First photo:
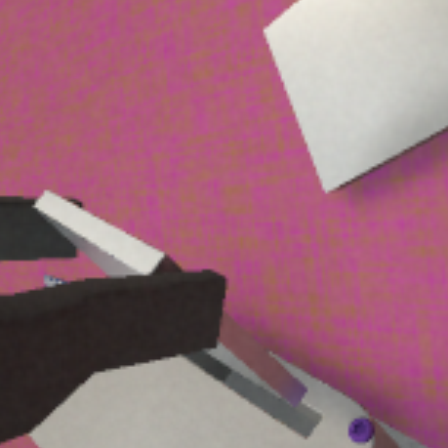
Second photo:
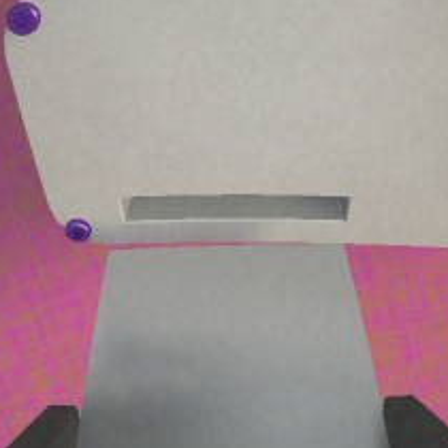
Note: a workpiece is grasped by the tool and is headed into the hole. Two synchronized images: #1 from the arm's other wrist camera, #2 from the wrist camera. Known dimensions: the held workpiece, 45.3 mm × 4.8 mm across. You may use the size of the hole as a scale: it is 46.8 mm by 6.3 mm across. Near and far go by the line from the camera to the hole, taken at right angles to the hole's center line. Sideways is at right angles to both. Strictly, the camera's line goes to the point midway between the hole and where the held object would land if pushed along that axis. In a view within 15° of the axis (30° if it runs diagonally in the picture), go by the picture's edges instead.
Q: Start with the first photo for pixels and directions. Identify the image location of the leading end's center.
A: x=233, y=357

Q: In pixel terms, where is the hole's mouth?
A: x=246, y=382

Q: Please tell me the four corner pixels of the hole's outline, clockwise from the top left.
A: x=195, y=335, x=323, y=415, x=307, y=437, x=181, y=354

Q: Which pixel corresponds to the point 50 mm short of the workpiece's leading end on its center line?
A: x=98, y=234

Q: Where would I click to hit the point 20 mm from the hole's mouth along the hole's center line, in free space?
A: x=204, y=345

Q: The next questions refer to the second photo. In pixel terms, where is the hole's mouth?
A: x=234, y=208

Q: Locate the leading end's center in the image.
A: x=226, y=253

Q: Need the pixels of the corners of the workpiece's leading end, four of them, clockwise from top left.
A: x=109, y=249, x=343, y=242, x=340, y=260, x=113, y=267

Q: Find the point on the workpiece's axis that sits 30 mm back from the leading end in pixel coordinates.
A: x=230, y=385

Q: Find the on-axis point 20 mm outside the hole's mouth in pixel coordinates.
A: x=234, y=278

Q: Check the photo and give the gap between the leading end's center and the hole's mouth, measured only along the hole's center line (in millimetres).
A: 11 mm

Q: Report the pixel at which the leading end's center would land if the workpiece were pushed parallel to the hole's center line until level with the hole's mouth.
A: x=227, y=216

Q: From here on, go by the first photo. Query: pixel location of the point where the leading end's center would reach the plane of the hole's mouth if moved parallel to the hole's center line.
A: x=255, y=378

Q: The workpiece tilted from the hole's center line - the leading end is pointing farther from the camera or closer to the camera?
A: closer

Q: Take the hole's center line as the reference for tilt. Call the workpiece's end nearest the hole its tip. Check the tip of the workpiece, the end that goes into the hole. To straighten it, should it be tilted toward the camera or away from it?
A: Away from it

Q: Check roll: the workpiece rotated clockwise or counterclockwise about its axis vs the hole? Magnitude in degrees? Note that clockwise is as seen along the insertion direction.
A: counterclockwise, 0.3°

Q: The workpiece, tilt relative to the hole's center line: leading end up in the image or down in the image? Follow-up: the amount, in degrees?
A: up, 1.3°

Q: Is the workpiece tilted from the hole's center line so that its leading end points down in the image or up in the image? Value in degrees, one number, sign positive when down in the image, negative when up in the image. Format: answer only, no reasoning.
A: -1.3

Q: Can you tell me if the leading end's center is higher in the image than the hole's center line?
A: yes

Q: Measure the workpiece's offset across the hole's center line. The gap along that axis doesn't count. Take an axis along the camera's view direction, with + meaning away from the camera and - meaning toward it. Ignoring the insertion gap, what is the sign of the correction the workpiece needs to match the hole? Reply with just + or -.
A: +

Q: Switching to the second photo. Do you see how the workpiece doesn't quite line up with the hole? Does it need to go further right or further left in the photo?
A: It needs to go further right.
